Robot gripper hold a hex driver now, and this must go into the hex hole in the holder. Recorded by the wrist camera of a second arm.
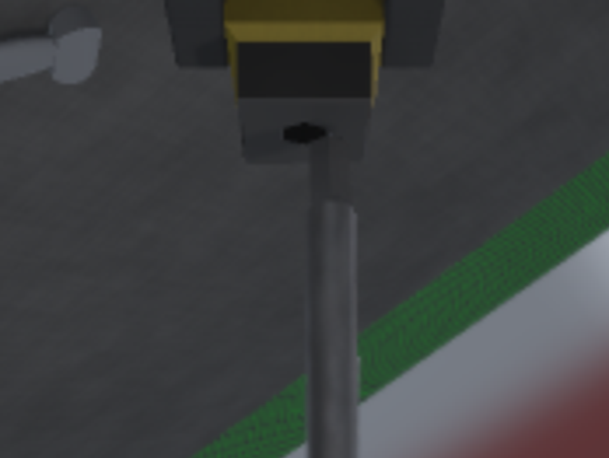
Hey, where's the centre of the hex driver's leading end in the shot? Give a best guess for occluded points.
[329, 146]

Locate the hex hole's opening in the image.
[304, 134]

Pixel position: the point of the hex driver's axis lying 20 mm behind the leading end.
[331, 284]

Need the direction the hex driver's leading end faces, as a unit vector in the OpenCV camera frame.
[0.00, -0.92, 0.39]

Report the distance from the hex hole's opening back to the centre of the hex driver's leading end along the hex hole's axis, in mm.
2.7 mm

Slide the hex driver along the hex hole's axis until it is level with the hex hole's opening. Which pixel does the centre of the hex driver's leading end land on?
[329, 127]

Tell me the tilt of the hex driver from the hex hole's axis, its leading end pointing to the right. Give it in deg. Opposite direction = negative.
0

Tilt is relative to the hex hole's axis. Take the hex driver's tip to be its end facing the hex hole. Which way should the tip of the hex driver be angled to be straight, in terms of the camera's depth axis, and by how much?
Toward the camera, 9°

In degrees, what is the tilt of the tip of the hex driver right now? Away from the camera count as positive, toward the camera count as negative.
+9°

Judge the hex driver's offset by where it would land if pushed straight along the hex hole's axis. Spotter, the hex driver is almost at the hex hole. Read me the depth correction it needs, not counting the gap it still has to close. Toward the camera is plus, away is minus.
-2.0 mm

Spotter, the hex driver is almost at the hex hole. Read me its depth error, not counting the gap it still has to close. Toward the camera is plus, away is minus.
+2.0 mm

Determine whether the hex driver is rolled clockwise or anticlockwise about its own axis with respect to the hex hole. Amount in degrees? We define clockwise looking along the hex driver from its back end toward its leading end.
Unclear from this view: somewhere between 11° clockwise and 24° anticlockwise. I'd look again from closer, or from another side.
